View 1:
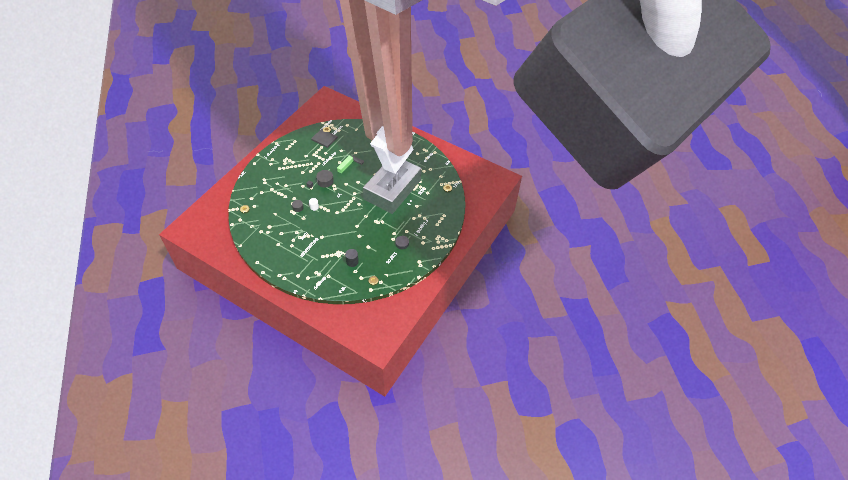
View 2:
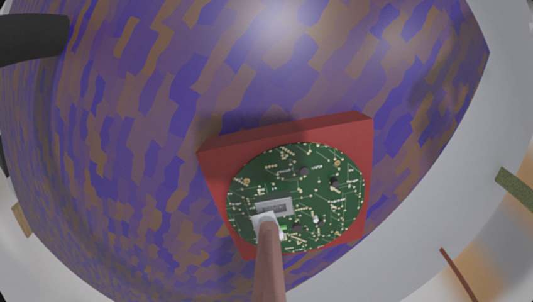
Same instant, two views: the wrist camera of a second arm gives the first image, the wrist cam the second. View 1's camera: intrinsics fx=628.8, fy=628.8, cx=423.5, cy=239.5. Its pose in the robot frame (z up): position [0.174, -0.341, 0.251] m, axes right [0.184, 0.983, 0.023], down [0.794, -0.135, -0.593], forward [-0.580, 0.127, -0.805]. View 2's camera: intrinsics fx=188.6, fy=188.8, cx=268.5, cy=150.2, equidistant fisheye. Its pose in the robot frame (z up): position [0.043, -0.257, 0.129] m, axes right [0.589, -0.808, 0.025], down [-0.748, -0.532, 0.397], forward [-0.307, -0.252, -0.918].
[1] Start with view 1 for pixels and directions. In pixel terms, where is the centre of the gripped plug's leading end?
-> (398, 159)

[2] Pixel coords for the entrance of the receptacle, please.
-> (392, 177)

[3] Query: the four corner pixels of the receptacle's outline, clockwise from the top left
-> (395, 163), (408, 169), (389, 191), (376, 184)

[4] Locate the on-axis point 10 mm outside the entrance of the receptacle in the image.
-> (392, 162)

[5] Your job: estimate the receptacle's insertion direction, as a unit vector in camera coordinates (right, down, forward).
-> [-0.02, 0.59, 0.80]

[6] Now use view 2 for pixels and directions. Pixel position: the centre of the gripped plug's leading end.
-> (262, 216)

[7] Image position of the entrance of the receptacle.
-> (274, 209)

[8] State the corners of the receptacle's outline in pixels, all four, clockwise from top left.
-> (262, 207), (285, 203), (287, 211), (264, 215)

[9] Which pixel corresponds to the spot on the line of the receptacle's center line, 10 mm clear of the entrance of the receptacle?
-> (275, 219)

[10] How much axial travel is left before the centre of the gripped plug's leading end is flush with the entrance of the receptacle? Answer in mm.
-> 2.3 mm

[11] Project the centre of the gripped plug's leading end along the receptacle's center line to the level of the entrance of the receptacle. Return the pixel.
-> (262, 214)

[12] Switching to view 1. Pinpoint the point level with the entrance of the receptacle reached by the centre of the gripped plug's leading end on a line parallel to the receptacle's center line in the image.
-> (398, 162)

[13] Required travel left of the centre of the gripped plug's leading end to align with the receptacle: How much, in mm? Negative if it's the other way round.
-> 3.2

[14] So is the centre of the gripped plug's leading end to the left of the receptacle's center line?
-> No

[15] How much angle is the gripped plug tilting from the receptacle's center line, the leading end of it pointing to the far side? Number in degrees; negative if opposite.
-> 6

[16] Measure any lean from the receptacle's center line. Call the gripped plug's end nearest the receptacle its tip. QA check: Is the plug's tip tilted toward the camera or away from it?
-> The tip is tilted 6° away from the camera.

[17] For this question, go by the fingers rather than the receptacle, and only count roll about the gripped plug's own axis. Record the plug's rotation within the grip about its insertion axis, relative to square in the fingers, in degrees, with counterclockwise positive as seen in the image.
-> +8°

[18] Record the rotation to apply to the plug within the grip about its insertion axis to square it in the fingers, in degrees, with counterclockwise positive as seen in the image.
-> -8°

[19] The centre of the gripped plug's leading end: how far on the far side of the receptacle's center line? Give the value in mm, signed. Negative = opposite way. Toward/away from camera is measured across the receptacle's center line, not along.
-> 9.0

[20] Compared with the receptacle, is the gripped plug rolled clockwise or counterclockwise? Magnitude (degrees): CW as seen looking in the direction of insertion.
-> Clockwise, 3 degrees

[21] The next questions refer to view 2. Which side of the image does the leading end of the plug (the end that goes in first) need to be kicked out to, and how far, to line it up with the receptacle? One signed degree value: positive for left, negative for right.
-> -14°
